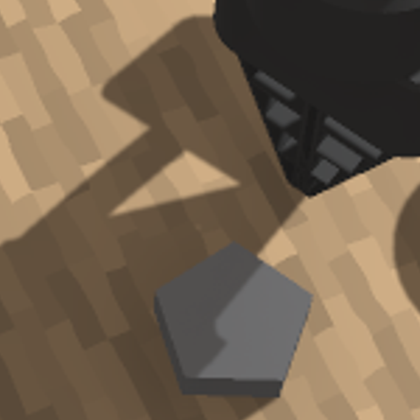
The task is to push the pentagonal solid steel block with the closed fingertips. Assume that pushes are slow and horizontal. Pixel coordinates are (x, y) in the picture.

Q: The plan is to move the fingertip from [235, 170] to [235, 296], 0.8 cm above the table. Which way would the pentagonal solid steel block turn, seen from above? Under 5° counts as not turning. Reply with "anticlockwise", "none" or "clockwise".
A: none
